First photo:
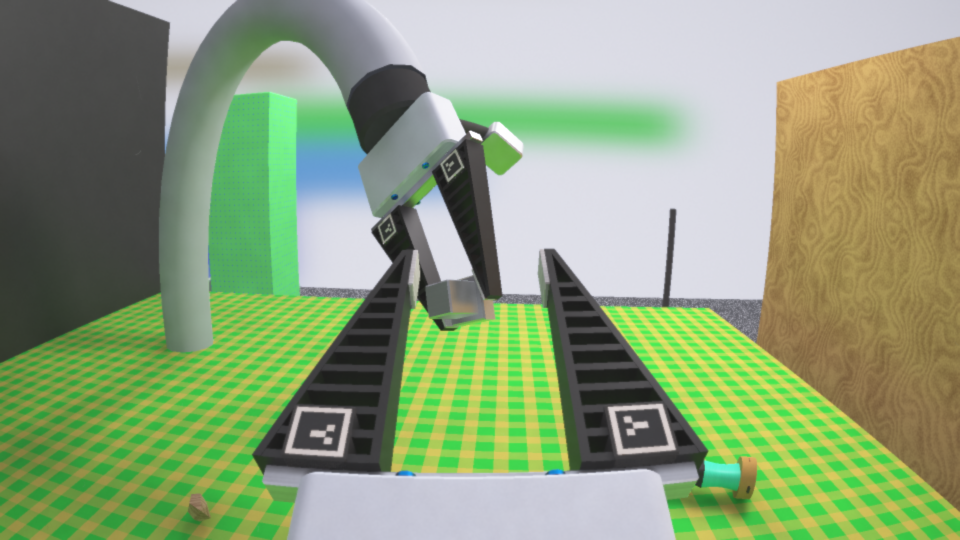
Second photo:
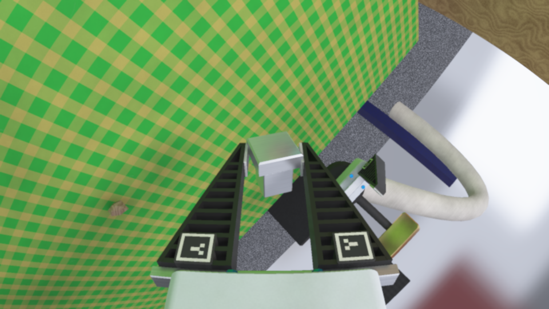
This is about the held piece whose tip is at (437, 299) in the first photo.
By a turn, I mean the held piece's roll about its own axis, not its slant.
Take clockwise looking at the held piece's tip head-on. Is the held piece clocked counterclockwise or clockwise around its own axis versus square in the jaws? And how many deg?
clockwise, 19°
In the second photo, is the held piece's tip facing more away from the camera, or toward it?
away
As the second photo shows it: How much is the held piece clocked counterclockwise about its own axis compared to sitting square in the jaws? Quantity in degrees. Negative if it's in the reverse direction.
19
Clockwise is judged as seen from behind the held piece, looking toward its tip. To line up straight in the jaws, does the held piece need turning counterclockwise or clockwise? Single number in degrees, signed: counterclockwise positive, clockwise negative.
-19
